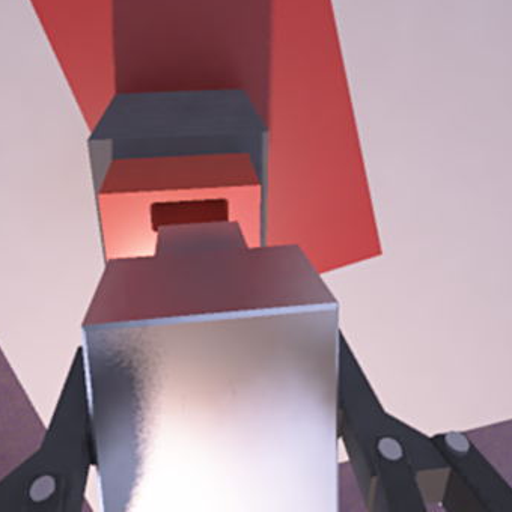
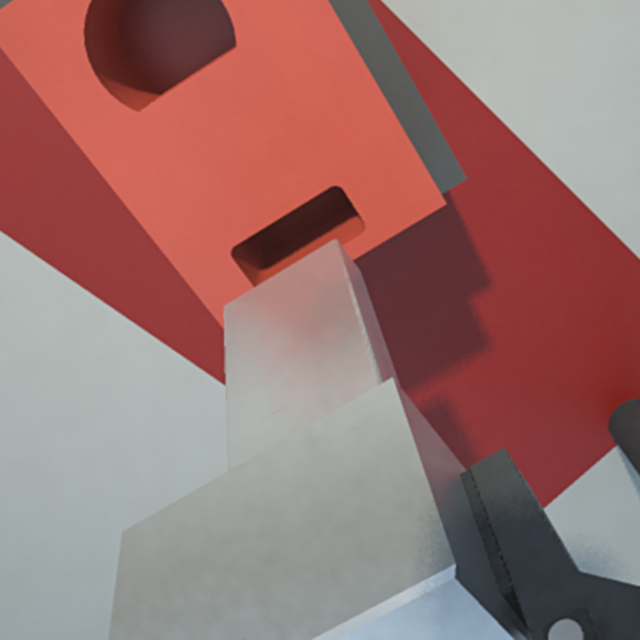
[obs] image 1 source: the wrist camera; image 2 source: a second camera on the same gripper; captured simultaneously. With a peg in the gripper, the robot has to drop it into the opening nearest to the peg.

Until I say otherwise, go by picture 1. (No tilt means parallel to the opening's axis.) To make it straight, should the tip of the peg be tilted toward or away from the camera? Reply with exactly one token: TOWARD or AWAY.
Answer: TOWARD

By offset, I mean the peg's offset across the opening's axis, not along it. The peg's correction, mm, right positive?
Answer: -4 mm

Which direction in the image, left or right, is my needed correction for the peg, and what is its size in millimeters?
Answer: Left, 4 mm

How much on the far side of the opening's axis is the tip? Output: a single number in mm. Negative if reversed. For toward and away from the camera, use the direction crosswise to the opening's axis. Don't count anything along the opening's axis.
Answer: -4

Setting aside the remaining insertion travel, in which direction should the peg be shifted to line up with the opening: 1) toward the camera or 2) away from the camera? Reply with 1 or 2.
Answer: 2
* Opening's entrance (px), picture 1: [190, 215]
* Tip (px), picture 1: [199, 238]
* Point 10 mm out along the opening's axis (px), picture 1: [190, 224]
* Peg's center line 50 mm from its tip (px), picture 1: [204, 283]
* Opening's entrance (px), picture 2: [298, 240]
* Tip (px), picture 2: [292, 290]
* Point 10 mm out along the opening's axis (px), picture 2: [298, 250]
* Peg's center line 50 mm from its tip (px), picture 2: [313, 403]
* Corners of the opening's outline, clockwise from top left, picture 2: [226, 250], [338, 182], [369, 229], [260, 295]
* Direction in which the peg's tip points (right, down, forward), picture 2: [-0.19, -0.51, 0.84]
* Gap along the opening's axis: 30 mm
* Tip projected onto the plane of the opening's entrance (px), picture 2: [293, 254]
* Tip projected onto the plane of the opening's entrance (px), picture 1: [197, 209]

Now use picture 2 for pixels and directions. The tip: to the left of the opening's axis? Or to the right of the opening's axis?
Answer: Left

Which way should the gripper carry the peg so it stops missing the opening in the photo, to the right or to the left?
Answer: It should carry it to the right.
